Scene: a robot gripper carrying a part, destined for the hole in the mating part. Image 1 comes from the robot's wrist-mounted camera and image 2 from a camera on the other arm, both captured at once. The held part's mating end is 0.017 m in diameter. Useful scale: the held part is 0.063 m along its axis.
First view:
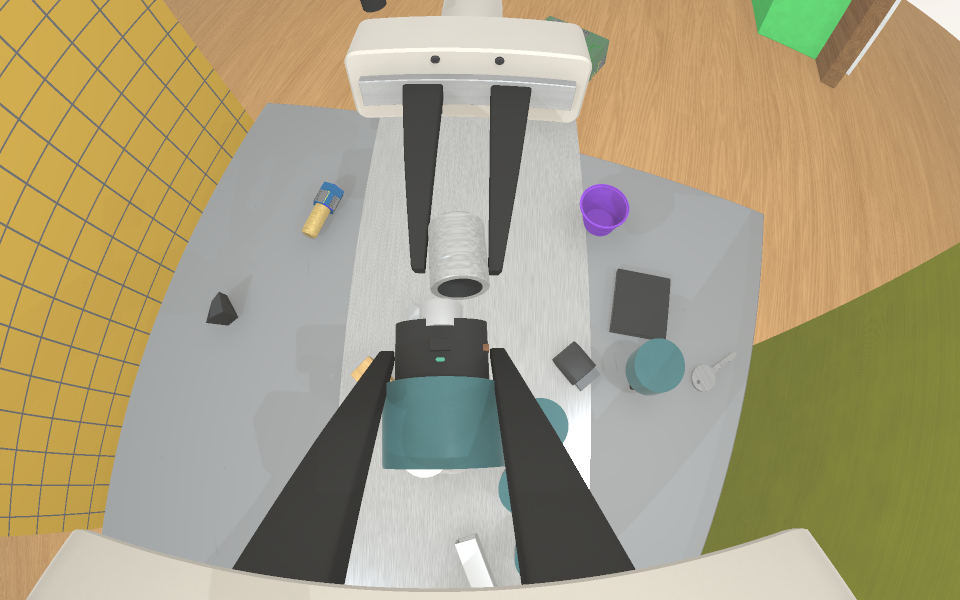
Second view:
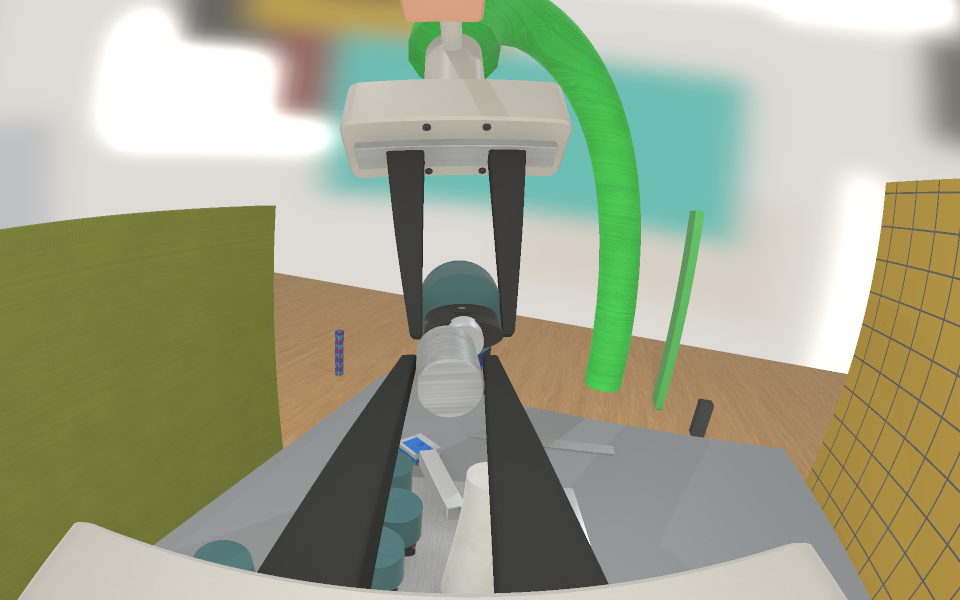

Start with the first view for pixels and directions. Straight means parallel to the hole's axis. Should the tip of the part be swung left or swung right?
It should be swung left.

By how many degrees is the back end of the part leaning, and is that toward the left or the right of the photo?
2.3°, toward the left.

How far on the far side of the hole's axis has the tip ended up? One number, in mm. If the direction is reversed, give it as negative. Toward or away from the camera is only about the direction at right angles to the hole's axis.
-0.4

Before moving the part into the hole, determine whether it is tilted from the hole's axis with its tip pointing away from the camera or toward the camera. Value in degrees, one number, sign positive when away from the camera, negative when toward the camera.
-1.9

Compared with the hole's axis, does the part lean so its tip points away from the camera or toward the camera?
Toward
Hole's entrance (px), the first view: (460,288)
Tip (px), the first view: (440,305)
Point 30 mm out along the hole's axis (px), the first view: (465,360)
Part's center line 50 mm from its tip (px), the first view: (443,433)
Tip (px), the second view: (464,343)
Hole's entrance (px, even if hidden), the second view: (446,352)
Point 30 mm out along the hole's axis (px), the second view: (443,324)
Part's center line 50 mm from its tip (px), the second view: (459,306)
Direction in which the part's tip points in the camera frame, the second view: [0.08, 0.32, -0.94]
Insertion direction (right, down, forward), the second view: [0.12, 0.35, -0.93]
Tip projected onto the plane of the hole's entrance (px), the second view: (465,350)
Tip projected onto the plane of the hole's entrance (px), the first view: (440,289)

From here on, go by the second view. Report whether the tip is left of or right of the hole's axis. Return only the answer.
Right

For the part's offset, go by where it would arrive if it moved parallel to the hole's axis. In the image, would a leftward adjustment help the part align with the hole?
Yes
